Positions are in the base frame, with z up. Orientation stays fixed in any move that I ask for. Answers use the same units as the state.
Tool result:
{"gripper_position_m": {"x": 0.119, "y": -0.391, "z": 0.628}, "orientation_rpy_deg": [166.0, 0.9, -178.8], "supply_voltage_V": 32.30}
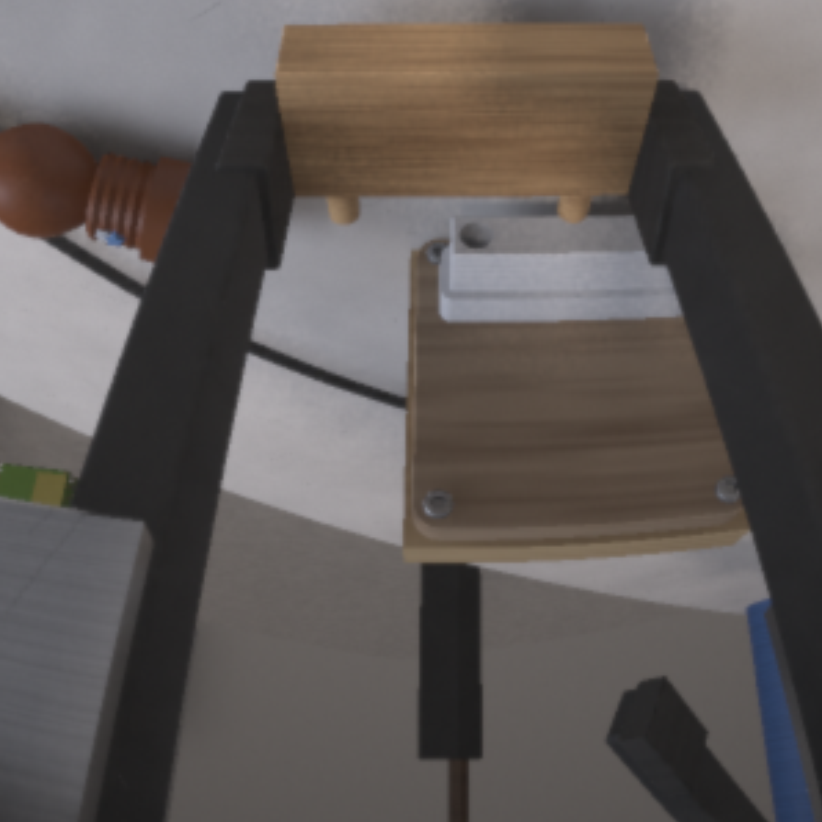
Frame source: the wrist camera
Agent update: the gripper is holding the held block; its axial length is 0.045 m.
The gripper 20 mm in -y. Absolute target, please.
{"x": 0.119, "y": -0.411, "z": 0.628}
